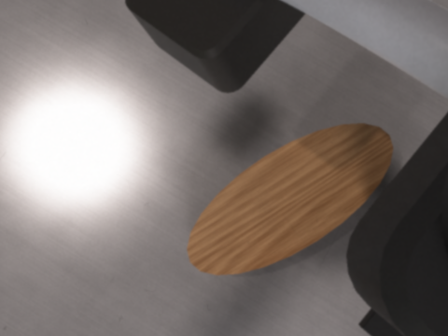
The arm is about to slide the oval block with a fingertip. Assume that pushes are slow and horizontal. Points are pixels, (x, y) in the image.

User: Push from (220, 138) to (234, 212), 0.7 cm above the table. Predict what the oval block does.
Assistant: It slides, and turns counterclockwise by about 25° (seen from above).
